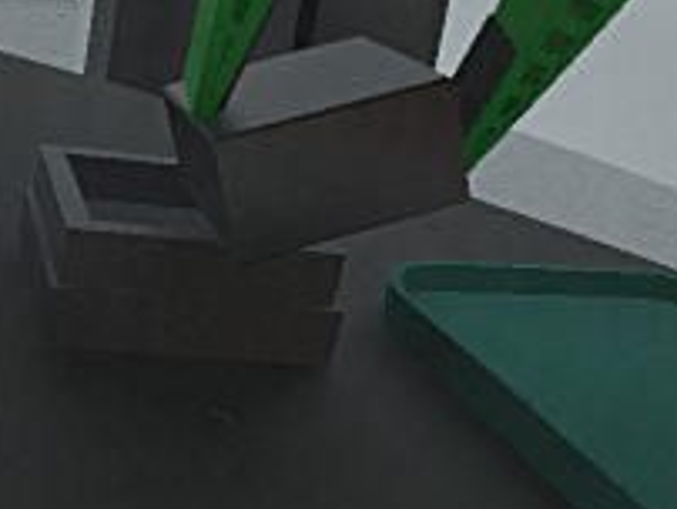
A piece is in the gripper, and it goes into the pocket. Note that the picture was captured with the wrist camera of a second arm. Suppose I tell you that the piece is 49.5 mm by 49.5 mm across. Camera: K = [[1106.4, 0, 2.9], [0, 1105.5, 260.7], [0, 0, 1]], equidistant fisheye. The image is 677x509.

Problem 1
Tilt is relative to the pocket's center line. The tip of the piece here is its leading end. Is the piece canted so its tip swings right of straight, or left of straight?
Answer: Right

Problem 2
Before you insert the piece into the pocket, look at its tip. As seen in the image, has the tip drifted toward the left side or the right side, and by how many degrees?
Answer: The right side, 21 degrees

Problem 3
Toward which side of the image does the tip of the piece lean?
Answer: Right

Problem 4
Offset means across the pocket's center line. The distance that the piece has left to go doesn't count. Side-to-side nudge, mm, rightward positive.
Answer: -30.7 mm

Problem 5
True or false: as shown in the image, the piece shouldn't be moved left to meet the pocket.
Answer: False

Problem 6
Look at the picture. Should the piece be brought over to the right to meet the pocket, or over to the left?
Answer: left

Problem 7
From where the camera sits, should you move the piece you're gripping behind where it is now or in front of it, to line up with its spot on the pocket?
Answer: Behind

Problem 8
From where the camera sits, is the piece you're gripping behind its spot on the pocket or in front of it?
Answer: In front

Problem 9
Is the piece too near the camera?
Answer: Yes
